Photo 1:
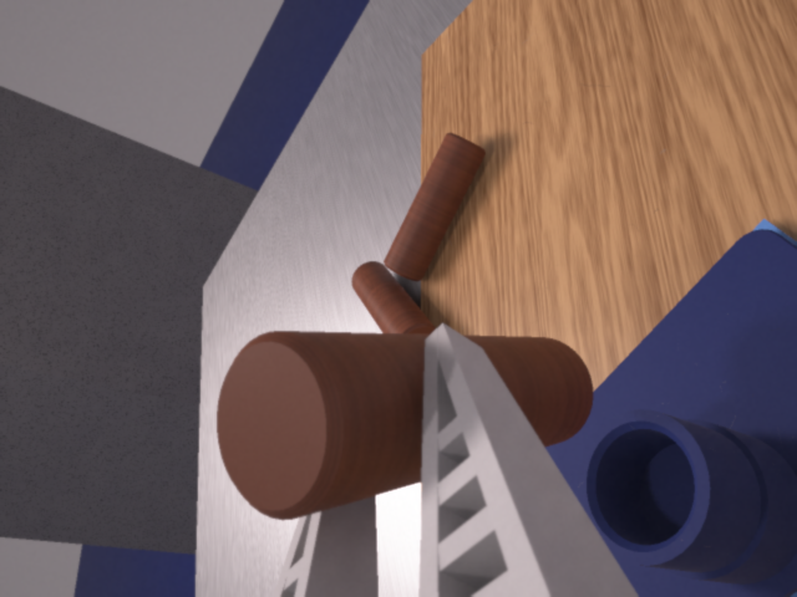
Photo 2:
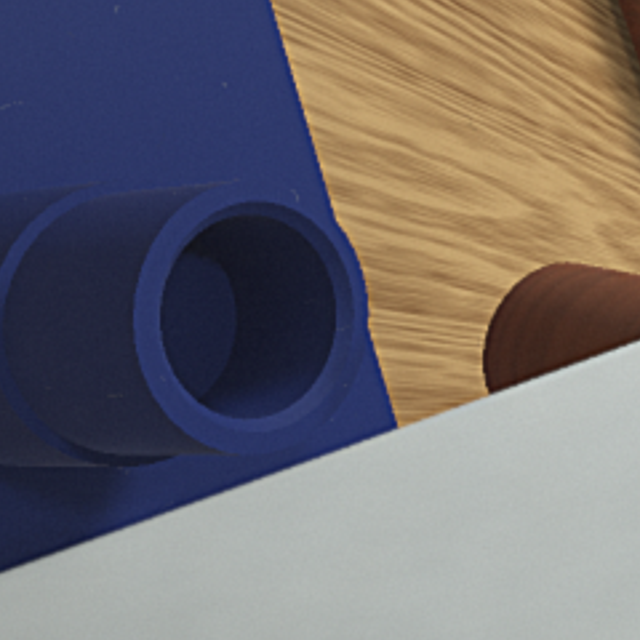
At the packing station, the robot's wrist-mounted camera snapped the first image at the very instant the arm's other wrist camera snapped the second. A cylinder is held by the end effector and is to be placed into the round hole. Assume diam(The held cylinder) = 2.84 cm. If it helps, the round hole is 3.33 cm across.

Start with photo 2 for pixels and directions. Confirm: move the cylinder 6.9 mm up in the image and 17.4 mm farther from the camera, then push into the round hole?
Not yet. That move goes the wrong way. Tilt the cylinder's tail end 10° up in the image and 21° farther from the camera, pivoting on its leading end. Shift the cylinder 6.9 mm up in the image and 17.4 mm closer to the camera. Then guide it straight in.
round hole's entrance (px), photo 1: [637, 484]
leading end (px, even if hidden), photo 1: [544, 390]
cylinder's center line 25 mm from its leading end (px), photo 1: [497, 395]
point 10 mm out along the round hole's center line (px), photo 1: [615, 479]
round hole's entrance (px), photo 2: [266, 315]
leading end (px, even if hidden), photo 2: [554, 345]
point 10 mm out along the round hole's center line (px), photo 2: [315, 313]
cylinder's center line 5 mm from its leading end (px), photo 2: [573, 350]
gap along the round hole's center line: 42.2 mm
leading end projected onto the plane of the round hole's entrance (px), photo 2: [349, 352]
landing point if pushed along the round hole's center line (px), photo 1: [641, 420]

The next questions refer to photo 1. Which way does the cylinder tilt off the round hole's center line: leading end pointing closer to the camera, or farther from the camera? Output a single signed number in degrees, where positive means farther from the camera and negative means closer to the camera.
+20

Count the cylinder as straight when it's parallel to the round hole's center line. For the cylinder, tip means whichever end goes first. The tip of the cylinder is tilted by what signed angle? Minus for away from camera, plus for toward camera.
-20°
